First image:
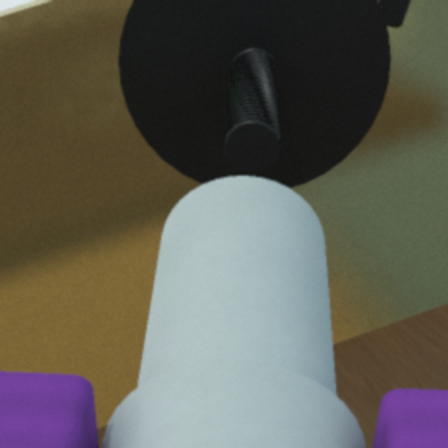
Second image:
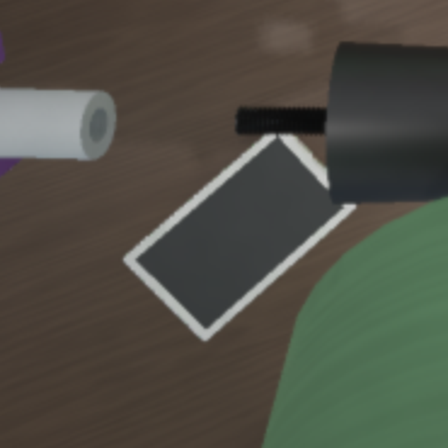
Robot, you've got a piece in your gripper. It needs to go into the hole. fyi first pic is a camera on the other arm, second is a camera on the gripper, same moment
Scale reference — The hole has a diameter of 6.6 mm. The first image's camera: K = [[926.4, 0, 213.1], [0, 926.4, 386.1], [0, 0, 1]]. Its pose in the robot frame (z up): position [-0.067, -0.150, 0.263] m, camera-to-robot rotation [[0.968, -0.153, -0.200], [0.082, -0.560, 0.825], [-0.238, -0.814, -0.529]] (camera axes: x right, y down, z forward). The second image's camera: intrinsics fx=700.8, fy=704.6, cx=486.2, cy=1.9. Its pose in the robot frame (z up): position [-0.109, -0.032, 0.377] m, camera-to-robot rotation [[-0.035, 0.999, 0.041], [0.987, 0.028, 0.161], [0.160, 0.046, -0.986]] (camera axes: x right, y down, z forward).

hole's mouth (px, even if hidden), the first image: (242, 249)
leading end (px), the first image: (252, 148)
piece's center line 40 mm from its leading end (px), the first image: (254, 15)
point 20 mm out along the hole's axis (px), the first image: (247, 130)
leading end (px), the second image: (238, 120)
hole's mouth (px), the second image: (98, 125)
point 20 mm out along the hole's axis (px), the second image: (203, 128)
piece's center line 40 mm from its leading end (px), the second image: (439, 122)
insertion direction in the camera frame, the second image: [-1.00, -0.03, -0.02]
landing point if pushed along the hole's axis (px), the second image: (111, 116)
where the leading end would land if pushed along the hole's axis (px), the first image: (247, 296)
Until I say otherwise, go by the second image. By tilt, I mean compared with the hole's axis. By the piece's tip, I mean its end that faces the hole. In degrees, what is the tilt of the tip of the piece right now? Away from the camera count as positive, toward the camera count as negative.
-2°
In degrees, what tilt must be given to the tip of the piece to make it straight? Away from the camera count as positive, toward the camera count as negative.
+2°
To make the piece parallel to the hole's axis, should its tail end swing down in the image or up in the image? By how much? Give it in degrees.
down, 1°
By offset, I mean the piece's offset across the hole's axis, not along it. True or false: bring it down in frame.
True
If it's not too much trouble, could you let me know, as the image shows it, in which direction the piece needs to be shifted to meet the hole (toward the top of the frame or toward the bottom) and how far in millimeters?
Toward the bottom of the frame, 1.7 mm
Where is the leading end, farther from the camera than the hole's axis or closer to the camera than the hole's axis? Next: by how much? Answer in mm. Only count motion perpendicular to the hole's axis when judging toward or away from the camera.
farther, 4.3 mm
